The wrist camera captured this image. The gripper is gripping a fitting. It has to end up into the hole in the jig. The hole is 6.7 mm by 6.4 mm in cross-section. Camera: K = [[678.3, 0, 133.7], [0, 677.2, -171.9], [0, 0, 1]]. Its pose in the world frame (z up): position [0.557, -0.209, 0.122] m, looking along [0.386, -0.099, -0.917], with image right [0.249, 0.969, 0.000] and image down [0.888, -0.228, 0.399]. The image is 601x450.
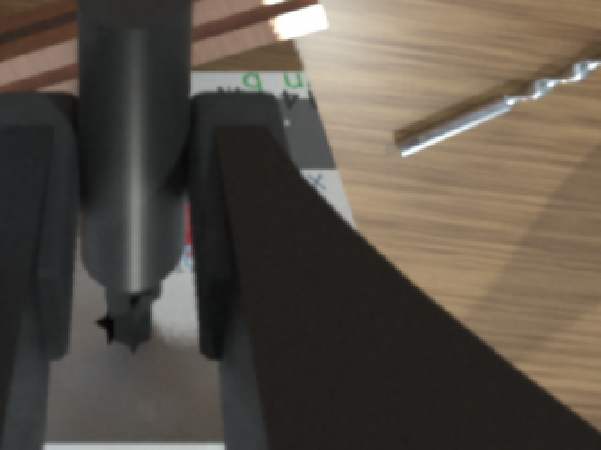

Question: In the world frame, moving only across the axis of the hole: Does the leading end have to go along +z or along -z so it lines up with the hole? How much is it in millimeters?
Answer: -z, 2 mm
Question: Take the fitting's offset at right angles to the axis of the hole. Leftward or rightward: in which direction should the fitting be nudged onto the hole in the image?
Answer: Leftward
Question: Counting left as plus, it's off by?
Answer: -3 mm
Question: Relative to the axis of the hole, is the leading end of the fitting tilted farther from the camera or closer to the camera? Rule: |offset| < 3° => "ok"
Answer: Farther
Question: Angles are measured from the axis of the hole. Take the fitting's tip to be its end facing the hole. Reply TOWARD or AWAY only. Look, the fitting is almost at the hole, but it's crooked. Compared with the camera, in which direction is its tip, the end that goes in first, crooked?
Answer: AWAY
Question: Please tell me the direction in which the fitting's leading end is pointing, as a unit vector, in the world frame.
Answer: [0.96, -0.25, -0.09]
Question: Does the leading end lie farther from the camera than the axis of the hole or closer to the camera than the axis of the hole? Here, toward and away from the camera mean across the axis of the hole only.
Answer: Closer
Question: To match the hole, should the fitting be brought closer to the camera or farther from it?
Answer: Farther
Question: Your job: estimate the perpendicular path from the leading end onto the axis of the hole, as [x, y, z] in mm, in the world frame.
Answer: [-0.7, -2.6, -2.5]
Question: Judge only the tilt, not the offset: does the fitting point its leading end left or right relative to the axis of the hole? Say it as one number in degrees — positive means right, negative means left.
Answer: -0.2
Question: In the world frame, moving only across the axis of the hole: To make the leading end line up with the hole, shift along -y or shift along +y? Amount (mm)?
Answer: -y, 3 mm
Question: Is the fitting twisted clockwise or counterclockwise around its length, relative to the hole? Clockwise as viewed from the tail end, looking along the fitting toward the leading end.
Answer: Counterclockwise
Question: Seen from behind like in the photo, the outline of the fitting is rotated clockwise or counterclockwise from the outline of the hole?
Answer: counterclockwise
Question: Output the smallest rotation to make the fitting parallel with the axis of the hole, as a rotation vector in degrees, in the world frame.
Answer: [-1, -5, 0]
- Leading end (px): (132, 335)
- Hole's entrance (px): (115, 322)
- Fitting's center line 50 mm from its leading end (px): (134, 117)
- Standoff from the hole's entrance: 1 mm
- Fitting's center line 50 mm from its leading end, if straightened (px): (132, 87)
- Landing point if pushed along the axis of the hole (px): (132, 339)
